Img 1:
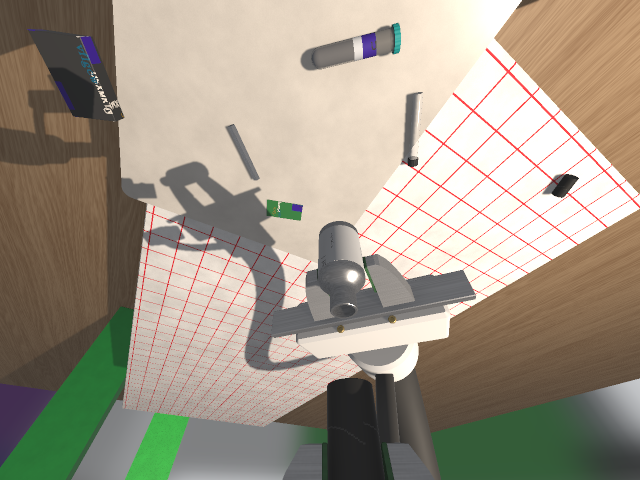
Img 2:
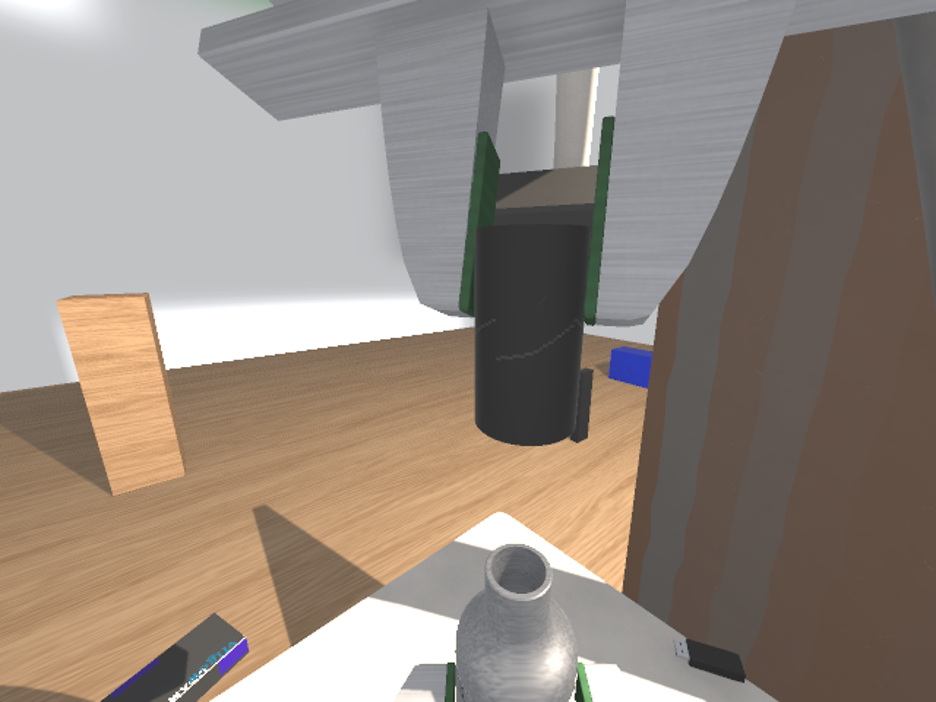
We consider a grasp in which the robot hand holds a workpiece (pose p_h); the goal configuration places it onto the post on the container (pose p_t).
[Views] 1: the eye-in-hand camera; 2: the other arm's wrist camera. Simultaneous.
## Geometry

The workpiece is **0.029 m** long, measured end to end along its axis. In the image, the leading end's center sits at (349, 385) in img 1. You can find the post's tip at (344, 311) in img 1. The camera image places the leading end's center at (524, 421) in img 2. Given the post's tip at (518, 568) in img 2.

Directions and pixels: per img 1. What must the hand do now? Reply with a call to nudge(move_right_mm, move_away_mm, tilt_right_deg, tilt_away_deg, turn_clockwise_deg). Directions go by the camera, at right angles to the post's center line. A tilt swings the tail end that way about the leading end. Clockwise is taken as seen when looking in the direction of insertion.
nudge(0.0, 0.0, 0, 0, 0)
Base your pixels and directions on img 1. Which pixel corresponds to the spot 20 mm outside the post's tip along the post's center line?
(347, 357)
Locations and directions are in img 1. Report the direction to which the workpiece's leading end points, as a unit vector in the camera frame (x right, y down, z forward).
[-0.01, -0.67, 0.74]
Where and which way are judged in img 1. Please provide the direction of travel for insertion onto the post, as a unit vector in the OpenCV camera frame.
[-0.01, -0.67, 0.74]
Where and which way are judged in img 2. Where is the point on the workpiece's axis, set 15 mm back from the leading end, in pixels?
(527, 330)
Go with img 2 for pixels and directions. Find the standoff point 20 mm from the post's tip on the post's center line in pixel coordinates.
(522, 473)
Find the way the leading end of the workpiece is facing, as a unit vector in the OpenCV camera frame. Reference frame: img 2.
[0.00, 0.96, 0.27]
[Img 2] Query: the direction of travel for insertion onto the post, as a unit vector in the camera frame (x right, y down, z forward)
[0.00, 0.96, 0.27]
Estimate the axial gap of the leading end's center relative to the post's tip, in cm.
2.97
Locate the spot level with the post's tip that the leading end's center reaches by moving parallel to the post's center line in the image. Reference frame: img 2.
(518, 568)
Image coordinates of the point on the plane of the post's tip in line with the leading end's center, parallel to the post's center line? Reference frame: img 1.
(344, 311)
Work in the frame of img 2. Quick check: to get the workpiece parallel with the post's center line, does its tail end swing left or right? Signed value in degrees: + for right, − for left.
0
